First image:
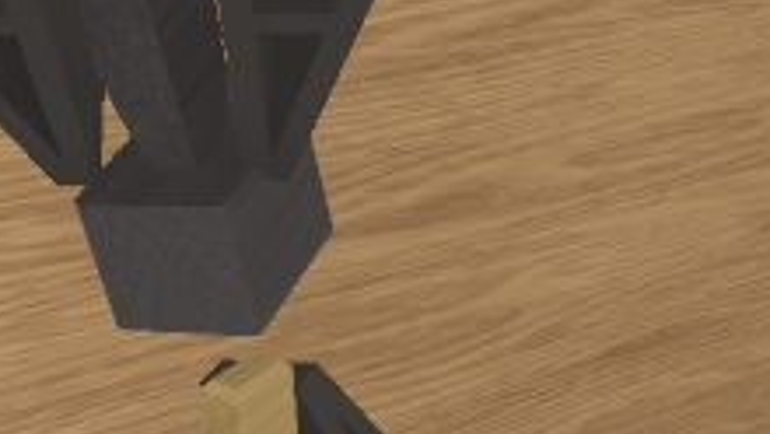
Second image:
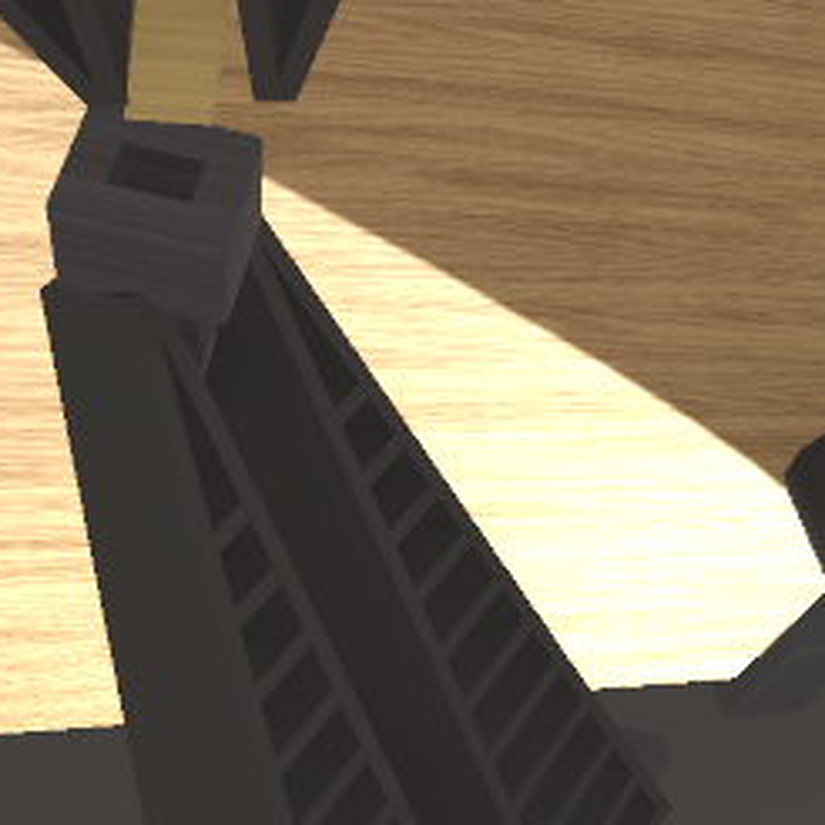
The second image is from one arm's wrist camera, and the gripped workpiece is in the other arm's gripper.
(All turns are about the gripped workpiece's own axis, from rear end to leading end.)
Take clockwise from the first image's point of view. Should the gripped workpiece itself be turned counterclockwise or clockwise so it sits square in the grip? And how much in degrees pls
counterclockwise, 22.2 degrees

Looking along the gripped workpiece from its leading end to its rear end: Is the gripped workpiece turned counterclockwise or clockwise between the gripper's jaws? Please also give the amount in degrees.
counterclockwise, 22.2 degrees

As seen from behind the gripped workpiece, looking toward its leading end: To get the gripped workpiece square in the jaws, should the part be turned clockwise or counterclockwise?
counterclockwise

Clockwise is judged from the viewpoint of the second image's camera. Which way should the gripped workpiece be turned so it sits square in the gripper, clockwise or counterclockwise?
clockwise
